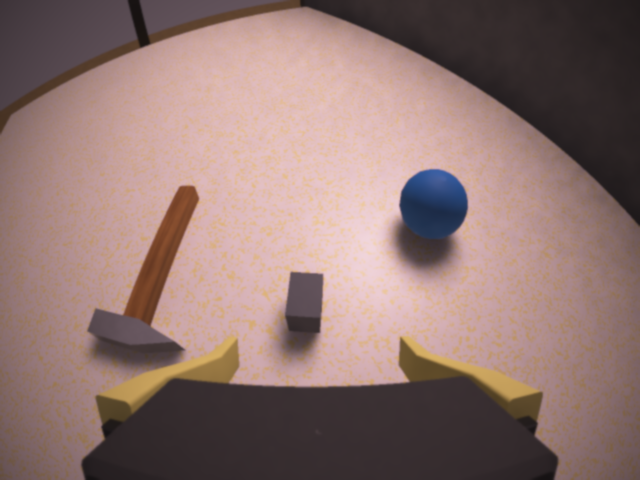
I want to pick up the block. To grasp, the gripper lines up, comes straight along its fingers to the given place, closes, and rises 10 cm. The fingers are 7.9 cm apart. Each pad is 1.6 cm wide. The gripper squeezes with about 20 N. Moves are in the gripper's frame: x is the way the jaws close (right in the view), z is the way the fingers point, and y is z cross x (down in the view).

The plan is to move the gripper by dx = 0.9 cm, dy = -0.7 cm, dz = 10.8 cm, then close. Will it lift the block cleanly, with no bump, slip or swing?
Yes

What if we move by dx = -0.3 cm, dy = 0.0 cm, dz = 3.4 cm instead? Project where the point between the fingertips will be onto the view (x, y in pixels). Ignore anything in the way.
[314, 335]

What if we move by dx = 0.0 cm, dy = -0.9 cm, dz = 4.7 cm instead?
[318, 315]

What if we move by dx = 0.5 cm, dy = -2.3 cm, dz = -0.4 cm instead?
[330, 310]

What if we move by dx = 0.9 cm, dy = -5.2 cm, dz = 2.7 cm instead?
[334, 245]
